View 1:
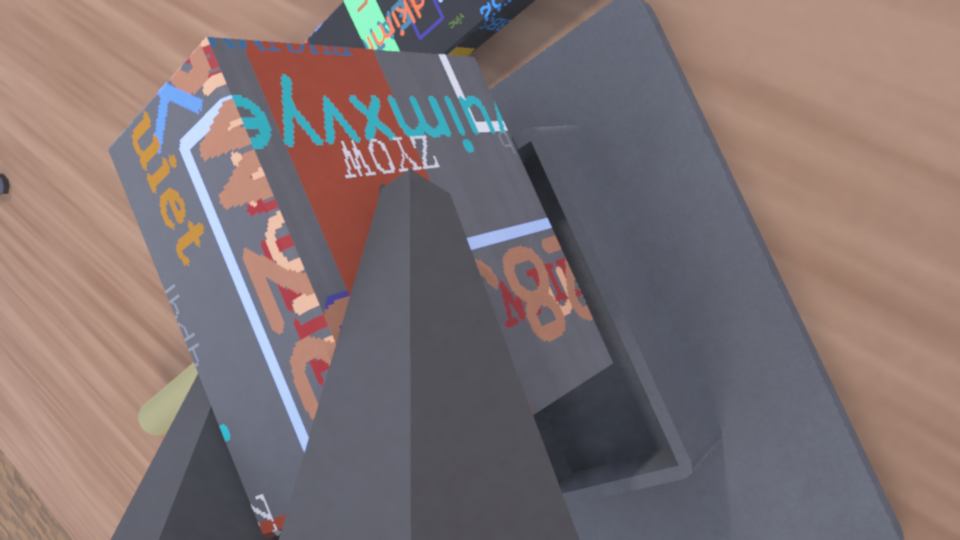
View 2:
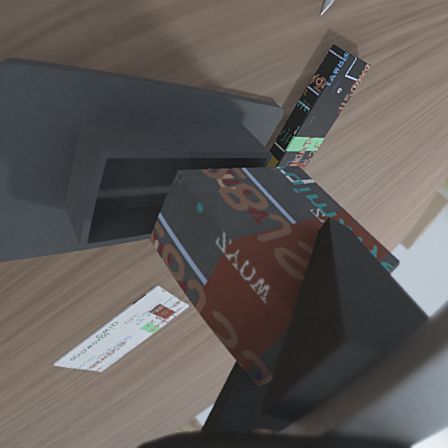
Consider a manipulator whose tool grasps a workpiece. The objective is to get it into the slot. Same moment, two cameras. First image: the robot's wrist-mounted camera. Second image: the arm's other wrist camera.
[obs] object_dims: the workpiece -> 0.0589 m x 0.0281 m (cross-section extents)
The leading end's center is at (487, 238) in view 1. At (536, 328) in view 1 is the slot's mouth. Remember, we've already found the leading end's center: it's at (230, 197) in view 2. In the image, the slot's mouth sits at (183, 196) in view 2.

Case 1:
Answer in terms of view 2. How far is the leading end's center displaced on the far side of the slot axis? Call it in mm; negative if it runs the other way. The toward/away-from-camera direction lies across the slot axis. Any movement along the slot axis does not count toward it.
14.4

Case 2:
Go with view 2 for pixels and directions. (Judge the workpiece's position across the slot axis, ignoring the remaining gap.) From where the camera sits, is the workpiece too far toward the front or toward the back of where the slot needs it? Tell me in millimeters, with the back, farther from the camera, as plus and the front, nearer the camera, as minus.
+14.4 mm
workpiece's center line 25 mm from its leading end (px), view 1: (398, 261)
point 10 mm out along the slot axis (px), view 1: (507, 342)
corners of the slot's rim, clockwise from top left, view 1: (416, 213), (531, 140), (679, 465), (541, 498)
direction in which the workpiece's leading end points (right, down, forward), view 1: [0.58, -0.18, 0.80]
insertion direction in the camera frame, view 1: [0.58, -0.18, 0.79]
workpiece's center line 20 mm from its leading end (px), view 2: (265, 237)
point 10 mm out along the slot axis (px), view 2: (200, 219)
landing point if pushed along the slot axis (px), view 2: (226, 192)
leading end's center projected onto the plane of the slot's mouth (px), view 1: (495, 236)
